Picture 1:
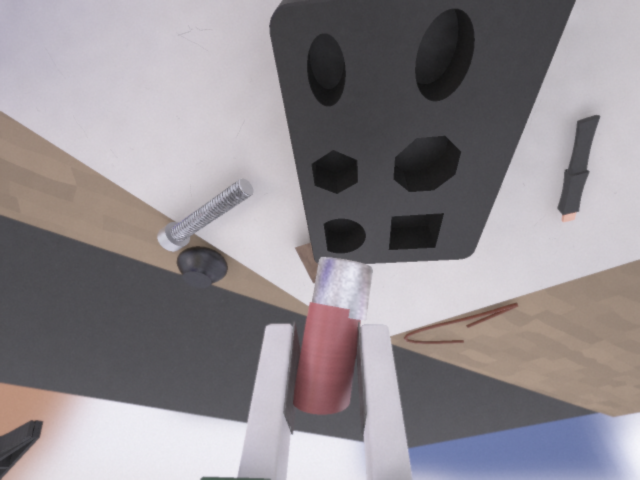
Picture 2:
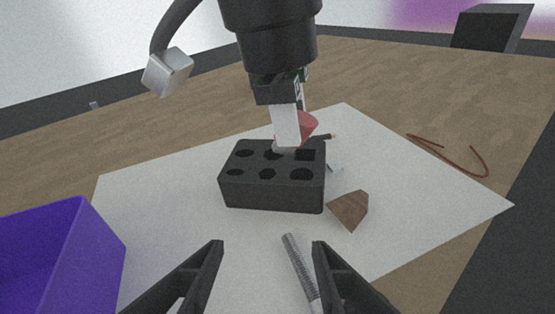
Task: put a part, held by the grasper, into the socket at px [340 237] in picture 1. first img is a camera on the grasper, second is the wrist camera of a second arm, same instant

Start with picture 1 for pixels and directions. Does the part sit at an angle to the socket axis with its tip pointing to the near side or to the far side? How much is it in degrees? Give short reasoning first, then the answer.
If it were straight, the part would be seen about 51° from end-on
It's seen about 82° from end-on
Its back end leans 82 - 51 = 31° to the far side, so its tip points to the near side
=> near side, 31°

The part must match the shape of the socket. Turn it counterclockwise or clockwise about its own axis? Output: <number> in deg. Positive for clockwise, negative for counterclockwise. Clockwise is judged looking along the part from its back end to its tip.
+13

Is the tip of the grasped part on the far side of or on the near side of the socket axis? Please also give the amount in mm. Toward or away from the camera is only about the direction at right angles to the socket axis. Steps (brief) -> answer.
Picture 1: tip at (343, 263), socket at (340, 237)
Picture 2: tip at (281, 149), socket at (301, 175)
Let g be the gap along the axis, d the offset away from picture 1's camera, and s the offset to the right in picture 1
s ≈ 1.0 mm
In picture 1 it looks 10.4 mm out along the axis: 0.72 g + 0.7 d = 10.4
In picture 2 it looks -18.4 mm across the axis (right is positive): 0.98 d + 0.19 s = -18.4
Solving: g = 32.9 mm, d = -19.0 mm
=> near side, 19.0 mm

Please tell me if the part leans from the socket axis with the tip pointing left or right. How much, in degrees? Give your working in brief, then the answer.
Tip at (343, 263)
50 mm back along its center line: (322, 399)
If it were straight, that would be at (348, 404)
The difference has a component of 29.5 px left
At about 3.14 px/mm, that's 29.5 / 3.14 = 9.4 mm
Its back end leans asin(9.4 / 50) = 11° that way, so its tip points right
=> right, 11°

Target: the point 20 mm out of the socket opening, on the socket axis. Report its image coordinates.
(341, 267)

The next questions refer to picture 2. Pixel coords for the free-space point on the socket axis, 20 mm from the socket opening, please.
(300, 160)

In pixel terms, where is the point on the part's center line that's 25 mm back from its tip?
(291, 135)

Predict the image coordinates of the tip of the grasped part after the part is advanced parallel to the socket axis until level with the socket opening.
(284, 173)

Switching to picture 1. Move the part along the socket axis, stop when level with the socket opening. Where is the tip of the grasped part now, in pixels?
(341, 209)
